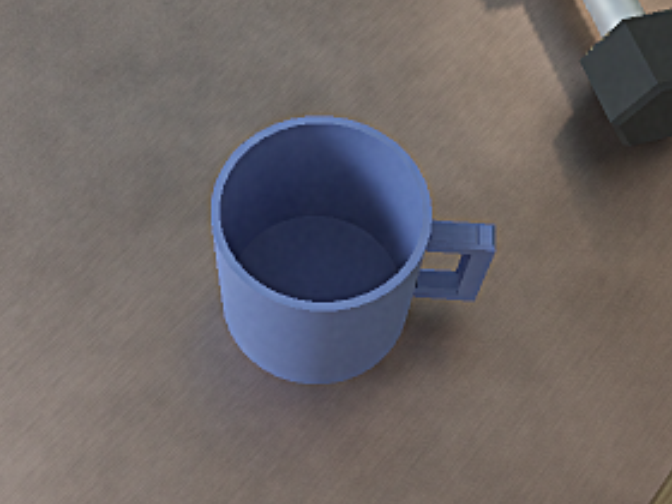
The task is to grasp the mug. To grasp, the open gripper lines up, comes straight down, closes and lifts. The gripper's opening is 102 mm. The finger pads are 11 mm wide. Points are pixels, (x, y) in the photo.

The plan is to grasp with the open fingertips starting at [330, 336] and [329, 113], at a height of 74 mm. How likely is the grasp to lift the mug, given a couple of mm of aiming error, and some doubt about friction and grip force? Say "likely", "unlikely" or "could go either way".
likely
